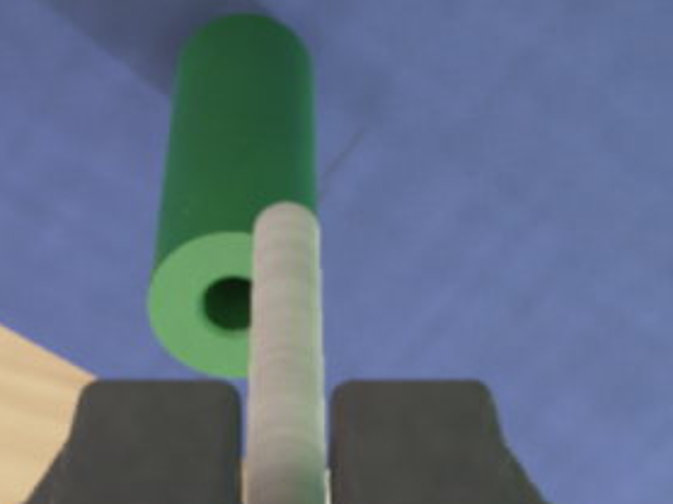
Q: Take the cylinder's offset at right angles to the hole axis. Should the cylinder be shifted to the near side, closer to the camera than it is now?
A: No

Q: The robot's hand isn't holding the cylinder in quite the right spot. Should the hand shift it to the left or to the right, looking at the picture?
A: It should shift it to the left.

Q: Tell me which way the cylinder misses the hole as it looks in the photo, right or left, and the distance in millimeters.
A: Right, 4 millimeters

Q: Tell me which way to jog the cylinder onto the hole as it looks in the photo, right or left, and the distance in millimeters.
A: Left, 4 millimeters
